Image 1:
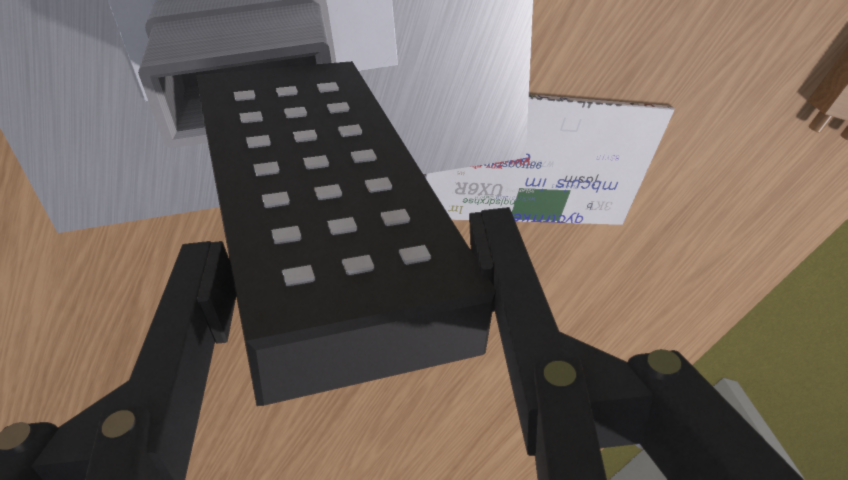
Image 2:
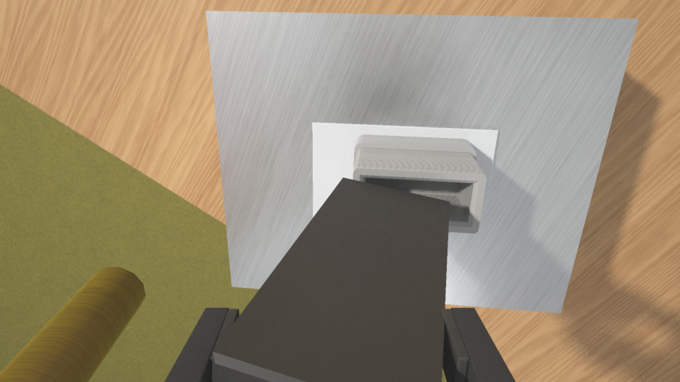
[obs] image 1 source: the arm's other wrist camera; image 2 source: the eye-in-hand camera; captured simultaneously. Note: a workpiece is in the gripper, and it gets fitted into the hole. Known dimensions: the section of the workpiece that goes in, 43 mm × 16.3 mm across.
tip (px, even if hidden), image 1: (278, 92)
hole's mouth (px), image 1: (244, 96)
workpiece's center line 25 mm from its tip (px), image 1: (294, 134)
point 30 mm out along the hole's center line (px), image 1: (242, 151)
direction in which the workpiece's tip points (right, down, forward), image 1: [-0.32, -0.60, 0.73]
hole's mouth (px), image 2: (416, 201)
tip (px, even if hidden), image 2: (391, 206)
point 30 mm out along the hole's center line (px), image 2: (421, 235)
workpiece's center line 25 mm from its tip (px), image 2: (381, 233)
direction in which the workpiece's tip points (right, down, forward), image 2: [0.25, -0.36, 0.90]
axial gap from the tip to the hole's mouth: 3.4 mm
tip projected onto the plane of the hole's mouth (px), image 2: (391, 202)
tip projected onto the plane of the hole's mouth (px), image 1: (278, 87)

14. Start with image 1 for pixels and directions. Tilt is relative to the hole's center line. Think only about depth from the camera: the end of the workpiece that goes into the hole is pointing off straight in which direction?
Away from the camera

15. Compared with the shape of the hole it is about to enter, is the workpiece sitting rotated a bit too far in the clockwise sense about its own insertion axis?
Yes

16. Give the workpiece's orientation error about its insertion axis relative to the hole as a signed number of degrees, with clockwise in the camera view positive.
7.0°

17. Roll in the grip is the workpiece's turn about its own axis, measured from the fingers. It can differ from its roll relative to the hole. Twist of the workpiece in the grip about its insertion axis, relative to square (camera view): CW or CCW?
CW

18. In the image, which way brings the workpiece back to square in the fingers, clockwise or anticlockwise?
anticlockwise

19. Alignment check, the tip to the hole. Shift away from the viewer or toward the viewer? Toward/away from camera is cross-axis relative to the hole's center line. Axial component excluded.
away

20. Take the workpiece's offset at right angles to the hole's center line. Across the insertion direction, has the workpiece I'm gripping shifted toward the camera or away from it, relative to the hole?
It has shifted toward the camera.

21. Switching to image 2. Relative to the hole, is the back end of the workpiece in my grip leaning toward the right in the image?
No

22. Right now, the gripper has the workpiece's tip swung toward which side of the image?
Right

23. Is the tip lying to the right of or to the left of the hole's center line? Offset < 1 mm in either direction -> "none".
left

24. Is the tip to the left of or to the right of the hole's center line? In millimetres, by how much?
left, 10.1 mm
